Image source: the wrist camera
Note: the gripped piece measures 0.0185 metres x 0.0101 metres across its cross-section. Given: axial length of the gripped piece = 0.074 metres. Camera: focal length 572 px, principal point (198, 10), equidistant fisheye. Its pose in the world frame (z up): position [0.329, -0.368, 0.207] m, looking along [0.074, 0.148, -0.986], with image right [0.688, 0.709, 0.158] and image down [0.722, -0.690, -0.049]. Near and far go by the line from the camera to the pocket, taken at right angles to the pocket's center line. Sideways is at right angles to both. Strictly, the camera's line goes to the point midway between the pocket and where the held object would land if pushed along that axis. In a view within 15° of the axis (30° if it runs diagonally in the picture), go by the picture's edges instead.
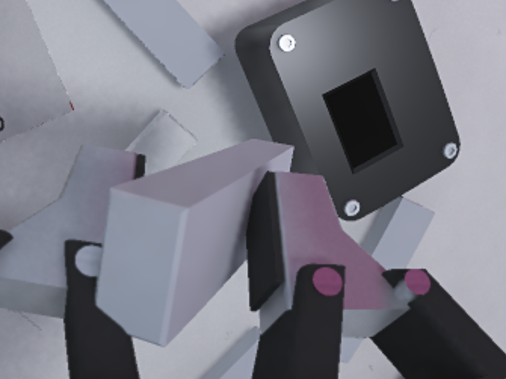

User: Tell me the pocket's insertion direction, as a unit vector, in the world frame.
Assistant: [0.00, 0.00, -1.00]
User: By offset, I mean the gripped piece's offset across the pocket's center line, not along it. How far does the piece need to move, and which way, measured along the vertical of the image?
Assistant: 25 mm toward the top
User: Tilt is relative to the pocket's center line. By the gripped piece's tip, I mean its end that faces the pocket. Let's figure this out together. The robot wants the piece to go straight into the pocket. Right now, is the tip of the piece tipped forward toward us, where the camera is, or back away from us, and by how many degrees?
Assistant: Back away from us, 27 degrees.
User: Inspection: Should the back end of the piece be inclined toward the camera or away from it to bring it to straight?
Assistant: The back end should be inclined 27° away from the camera.
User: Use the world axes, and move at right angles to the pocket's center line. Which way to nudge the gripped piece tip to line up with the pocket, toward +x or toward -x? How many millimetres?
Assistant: +x, 22 mm
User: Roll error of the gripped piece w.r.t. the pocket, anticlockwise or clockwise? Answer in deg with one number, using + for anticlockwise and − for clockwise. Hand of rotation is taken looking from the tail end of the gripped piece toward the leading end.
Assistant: -32
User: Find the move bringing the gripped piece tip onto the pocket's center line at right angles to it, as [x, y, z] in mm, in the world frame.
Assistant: [21.9, 34.1, 0.0]
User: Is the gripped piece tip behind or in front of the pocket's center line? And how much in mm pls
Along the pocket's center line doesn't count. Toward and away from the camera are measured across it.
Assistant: In front, 32 mm
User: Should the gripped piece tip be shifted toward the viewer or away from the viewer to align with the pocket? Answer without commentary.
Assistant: Away
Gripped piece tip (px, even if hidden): (267, 179)
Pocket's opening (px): (364, 121)
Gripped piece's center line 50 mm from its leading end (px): (200, 226)
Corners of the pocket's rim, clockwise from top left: (327, 96), (373, 73), (399, 144), (355, 169)
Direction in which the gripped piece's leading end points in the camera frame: [0.32, 0.13, 0.94]
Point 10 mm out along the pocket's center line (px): (379, 126)
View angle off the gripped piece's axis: 15°
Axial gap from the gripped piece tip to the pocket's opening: 30 mm
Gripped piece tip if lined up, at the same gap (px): (413, 136)
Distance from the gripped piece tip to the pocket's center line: 41 mm
